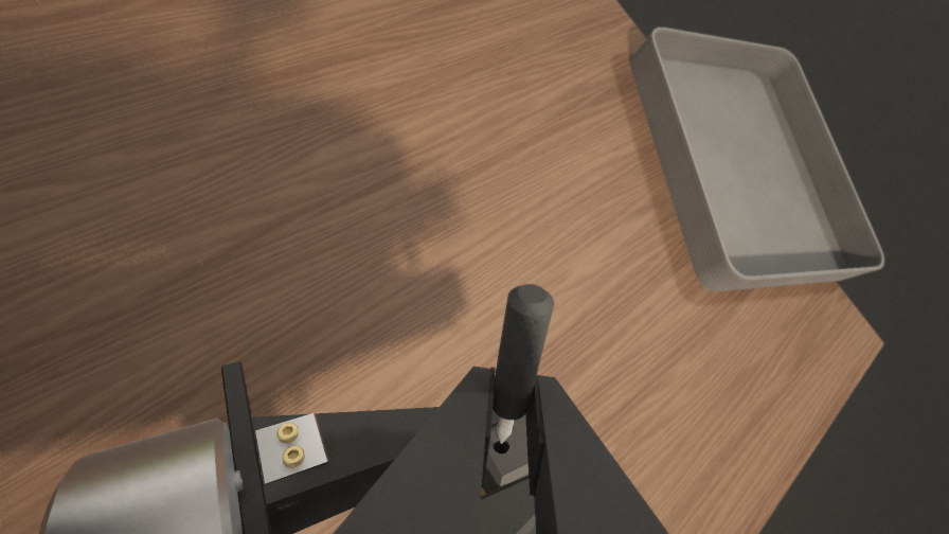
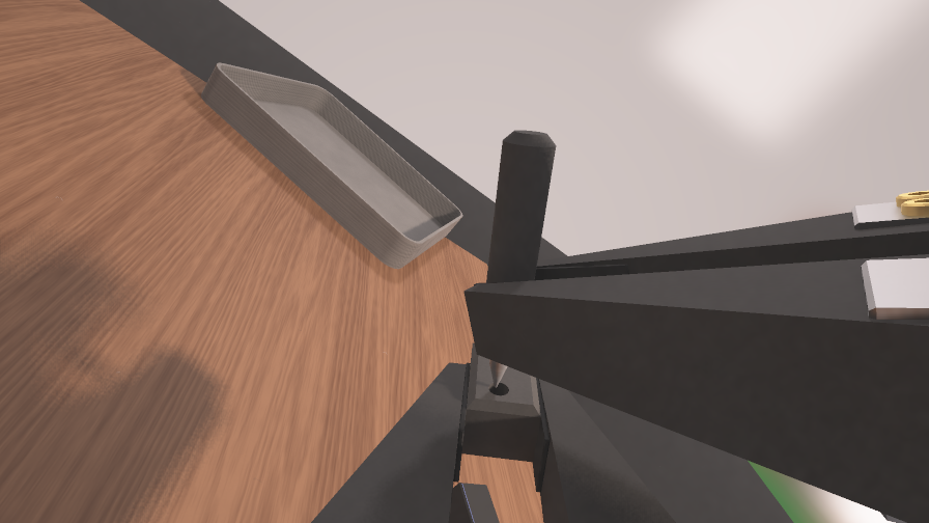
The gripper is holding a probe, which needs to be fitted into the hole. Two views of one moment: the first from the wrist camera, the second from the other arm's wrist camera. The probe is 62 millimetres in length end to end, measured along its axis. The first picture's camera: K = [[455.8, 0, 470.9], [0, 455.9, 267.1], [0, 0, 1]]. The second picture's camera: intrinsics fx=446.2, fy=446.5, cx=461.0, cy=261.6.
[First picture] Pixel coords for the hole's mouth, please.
[501, 445]

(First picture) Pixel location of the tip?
[501, 442]

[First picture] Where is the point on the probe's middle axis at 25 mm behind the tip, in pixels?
[511, 393]

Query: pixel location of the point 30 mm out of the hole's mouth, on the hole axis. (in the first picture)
[513, 385]

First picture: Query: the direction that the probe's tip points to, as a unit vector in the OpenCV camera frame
[-0.07, 0.78, 0.62]

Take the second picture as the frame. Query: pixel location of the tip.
[495, 386]

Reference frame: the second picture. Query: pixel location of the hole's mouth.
[498, 388]

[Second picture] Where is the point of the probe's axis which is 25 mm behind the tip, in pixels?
[507, 297]

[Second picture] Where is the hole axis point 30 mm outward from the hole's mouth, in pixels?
[513, 279]

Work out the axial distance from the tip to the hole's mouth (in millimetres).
0

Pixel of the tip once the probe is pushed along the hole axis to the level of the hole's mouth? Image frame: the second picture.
[495, 387]

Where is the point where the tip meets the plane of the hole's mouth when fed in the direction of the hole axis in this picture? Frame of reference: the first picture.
[501, 443]

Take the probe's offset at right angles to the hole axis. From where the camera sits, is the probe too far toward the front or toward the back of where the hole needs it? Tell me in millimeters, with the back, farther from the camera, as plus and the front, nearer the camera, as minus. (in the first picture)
+1 mm

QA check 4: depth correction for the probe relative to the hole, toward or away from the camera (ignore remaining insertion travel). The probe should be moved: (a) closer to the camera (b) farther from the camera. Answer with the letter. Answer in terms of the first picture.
a

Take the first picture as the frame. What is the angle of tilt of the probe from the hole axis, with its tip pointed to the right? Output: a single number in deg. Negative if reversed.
0

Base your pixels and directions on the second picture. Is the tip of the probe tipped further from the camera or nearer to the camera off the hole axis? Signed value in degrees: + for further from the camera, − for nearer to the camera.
0
